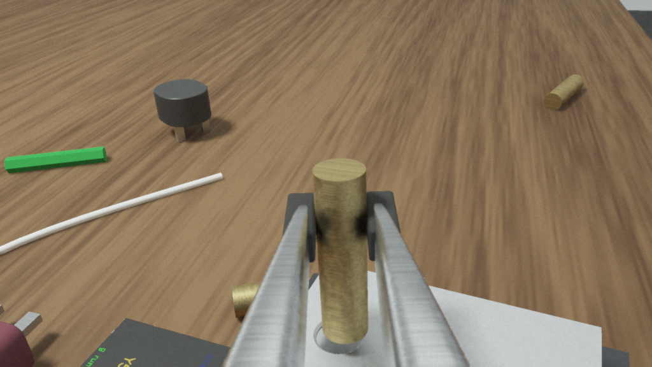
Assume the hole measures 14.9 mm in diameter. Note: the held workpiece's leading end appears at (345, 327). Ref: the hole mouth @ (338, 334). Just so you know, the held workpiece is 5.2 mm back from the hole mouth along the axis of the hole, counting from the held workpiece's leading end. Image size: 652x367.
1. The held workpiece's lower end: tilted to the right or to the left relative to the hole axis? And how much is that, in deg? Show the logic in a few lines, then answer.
Lower end at (345, 327)
50 mm back along its center line: (339, 187)
If it were straight, that would be at (342, 193)
The difference has a component of 2.2 px to the left
At about 3.65 px/mm, that's 2.2 / 3.65 = 0.6 mm
Its tail end leans asin(0.6 / 50) = 1° that way, so its lower end points to the right
=> 1° right
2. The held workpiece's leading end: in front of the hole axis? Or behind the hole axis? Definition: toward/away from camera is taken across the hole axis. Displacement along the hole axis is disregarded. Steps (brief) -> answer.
Lower end at (345, 327), hole at (338, 334)
Gap along the axis ≈ 5.2 mm
Pushed straight in, it lands at (345, 339)
Its miss has a component of 5.1 px toward the viewer
Scale that way ≈ 2.31 px/mm
Offset = 5.1 / 2.31 = 2.2 mm
=> in front
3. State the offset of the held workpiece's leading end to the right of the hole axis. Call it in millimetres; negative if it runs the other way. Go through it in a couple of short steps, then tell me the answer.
Lower end at (345, 327), hole at (338, 334)
Gap along the axis ≈ 5.2 mm
Pushed straight in, it lands at (345, 339)
Its miss has a component of 6.5 px to the right
Scale that way ≈ 3.08 px/mm
Offset = 6.5 / 3.08 = 2.1 mm
=> +2.1
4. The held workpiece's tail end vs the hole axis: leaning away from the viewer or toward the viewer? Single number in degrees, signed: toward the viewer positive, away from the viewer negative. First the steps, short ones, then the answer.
If it were straight, the held workpiece would be seen about 45° from end-on
It's seen about 49° from end-on
Its tail end leans 49 - 45 = 4° away from the viewer, so its lower end points toward the viewer
=> -4
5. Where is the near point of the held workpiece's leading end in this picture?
(345, 343)
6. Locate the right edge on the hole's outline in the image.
(361, 334)
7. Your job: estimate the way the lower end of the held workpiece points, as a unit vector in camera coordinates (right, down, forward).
[0.05, 0.89, 0.45]
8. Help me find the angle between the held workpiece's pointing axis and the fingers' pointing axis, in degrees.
92
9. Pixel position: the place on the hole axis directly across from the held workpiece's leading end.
(338, 322)
